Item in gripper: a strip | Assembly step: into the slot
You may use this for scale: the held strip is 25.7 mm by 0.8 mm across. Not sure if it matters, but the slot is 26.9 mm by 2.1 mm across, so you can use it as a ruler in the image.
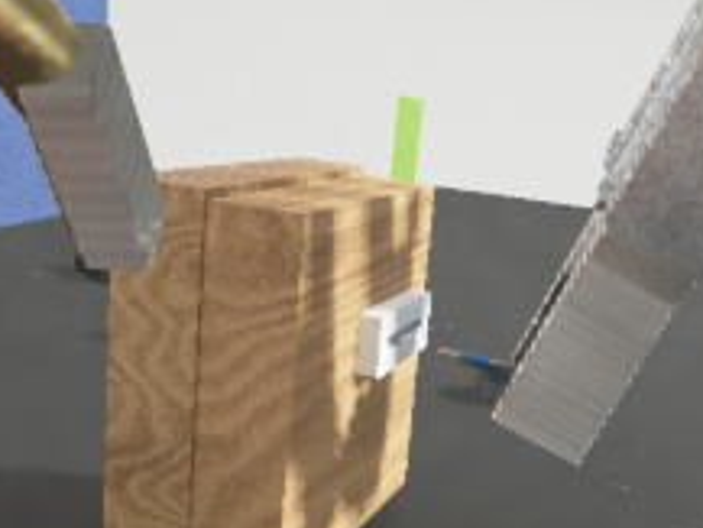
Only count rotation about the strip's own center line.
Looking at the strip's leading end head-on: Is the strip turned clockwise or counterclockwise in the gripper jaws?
Counterclockwise

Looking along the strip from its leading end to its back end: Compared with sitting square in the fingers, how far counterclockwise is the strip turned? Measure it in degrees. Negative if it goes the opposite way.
+26
